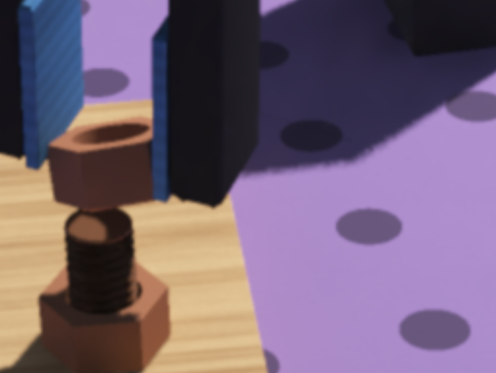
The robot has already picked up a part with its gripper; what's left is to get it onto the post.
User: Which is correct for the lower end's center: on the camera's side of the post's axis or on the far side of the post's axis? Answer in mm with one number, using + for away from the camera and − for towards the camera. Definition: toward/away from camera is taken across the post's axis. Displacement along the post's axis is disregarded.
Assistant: +0.2
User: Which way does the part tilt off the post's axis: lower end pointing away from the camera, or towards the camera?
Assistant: Towards
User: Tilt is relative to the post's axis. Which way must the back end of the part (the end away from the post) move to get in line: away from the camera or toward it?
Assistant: Toward it
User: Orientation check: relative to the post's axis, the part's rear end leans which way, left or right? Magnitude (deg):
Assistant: 5° left
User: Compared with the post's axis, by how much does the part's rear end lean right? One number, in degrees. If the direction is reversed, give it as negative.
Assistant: -5
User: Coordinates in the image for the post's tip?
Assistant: (98, 222)
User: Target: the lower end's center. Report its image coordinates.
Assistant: (120, 193)
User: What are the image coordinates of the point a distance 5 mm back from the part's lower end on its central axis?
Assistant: (113, 149)
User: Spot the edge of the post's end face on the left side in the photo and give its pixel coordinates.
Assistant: (63, 224)
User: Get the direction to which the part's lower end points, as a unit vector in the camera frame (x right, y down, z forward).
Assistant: [0.16, 0.98, 0.11]
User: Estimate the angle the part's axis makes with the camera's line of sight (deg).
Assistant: 76
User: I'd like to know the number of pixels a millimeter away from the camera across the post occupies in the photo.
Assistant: 4.9
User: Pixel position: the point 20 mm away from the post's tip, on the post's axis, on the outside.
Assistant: (87, 65)
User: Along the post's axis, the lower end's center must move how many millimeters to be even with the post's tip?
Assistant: 3.5 mm
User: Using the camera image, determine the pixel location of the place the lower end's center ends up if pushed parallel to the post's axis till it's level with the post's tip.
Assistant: (122, 219)
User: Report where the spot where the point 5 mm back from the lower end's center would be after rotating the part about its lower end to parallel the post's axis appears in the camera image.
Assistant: (117, 154)
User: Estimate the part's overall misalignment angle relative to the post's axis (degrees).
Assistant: 19
